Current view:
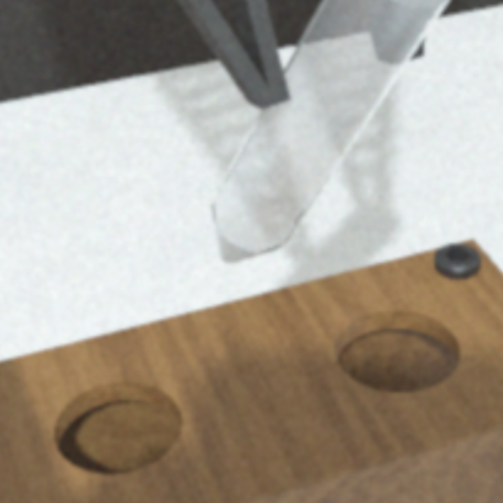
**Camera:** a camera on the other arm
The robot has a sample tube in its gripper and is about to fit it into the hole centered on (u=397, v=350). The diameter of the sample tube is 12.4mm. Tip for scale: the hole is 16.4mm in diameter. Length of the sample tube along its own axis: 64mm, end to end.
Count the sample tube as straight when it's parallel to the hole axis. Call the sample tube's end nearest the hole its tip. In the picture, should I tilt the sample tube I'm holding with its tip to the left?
No
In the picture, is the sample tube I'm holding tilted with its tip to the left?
Yes
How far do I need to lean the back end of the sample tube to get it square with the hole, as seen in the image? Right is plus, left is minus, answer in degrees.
-22°
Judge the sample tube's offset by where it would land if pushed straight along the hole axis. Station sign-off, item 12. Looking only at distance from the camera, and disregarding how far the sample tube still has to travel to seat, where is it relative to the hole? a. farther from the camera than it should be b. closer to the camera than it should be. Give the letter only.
a
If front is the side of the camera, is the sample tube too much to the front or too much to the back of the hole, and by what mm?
Too much to the back, 21 mm.
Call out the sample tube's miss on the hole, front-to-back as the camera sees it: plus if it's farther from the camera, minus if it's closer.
+21 mm
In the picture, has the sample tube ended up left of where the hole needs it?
Yes
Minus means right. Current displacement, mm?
23 mm
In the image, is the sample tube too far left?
Yes
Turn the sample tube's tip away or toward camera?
toward
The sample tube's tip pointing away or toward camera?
away
